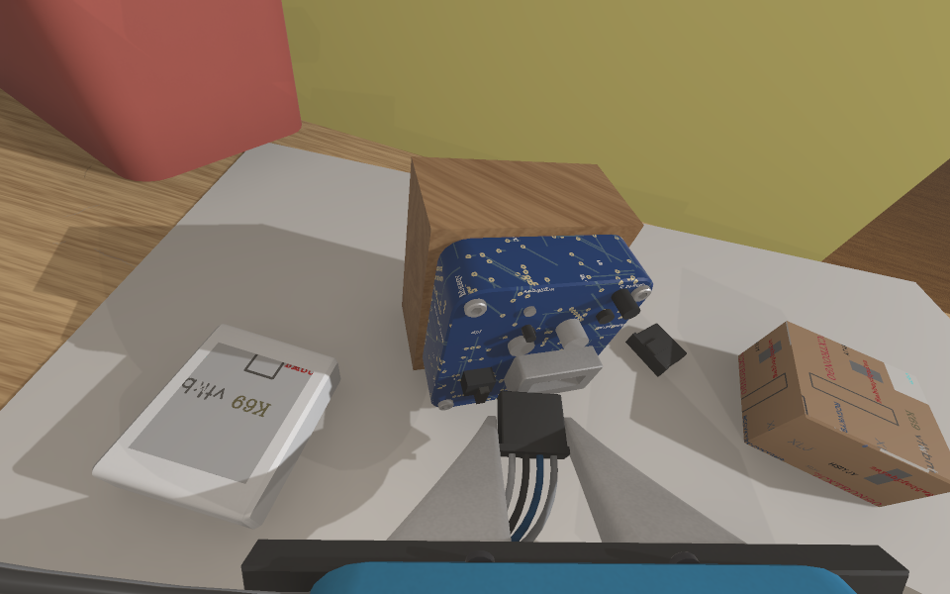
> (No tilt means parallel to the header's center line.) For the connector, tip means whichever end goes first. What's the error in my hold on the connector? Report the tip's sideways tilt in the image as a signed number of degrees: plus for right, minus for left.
15.0°
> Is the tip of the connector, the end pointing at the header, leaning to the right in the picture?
Yes
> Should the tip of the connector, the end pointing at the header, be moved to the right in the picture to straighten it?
No
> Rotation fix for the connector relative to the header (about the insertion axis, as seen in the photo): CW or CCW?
CW
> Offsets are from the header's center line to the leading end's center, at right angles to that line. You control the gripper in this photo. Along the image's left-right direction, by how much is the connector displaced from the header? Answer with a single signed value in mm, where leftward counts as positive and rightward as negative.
+10.0 mm
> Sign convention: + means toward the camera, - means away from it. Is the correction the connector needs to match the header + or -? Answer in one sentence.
The correction is -.
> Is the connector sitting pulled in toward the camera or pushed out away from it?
Pulled in toward the camera, 6.4 mm.
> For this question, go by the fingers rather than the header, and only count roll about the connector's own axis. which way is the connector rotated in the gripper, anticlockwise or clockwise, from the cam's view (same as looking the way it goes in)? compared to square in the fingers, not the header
clockwise
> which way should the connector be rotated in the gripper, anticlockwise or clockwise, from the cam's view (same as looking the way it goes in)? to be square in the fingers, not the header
anticlockwise
